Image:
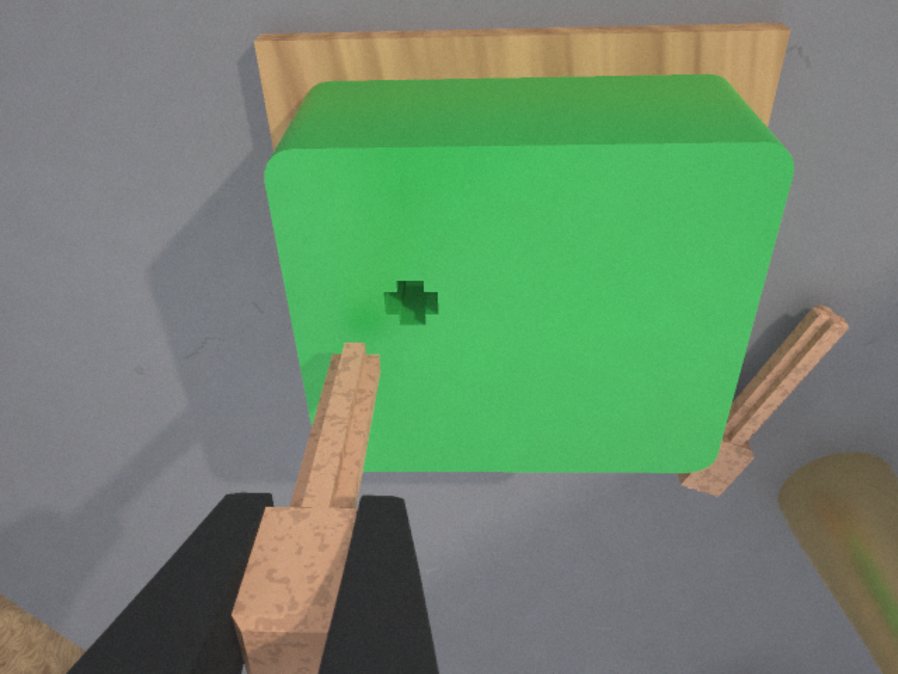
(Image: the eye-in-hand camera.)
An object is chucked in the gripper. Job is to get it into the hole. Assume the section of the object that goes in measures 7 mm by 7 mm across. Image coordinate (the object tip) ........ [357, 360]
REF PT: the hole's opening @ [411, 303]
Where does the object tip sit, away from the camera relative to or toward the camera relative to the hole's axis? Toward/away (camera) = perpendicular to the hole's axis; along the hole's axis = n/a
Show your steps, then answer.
Leading end at [357, 360], hole at [411, 303]
Gap along the axis ≈ 4.7 mm
Pushed straight in, it lands at [361, 341]
Its miss has a component of 46.3 px away from the camera
Scale that way ≈ 5.3 px/mm
Offset = 46.3 / 5.3 = 8.7 mm
=> away
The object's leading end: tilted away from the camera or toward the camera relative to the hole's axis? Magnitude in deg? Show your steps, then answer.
If it were straight, the object would be seen about 39° from end-on
It's seen about 36° from end-on
Its rear end leans 39 - 36 = 3° toward the camera, so its leading end points away from the camera
=> 3 deg away
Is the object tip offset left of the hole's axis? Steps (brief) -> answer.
Leading end at [357, 360], hole at [411, 303]
Gap along the axis ≈ 4.7 mm
Pushed straight in, it lands at [361, 341]
Its miss has a component of 42.8 px left
Scale that way ≈ 6.59 px/mm
Offset = 42.8 / 6.59 = 6.5 mm
=> yes
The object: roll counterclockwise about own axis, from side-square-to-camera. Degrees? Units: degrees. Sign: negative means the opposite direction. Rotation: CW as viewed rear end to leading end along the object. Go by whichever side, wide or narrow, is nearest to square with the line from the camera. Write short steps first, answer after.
Across its leading end, its midline runs from [337, 360] to [377, 360]
Square to the camera, that would run from [337, 356] to [376, 365]
So it's rolled about 15° counterclockwise
=> 15
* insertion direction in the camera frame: [0.03, -0.60, 0.80]
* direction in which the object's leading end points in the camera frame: [0.03, -0.54, 0.84]
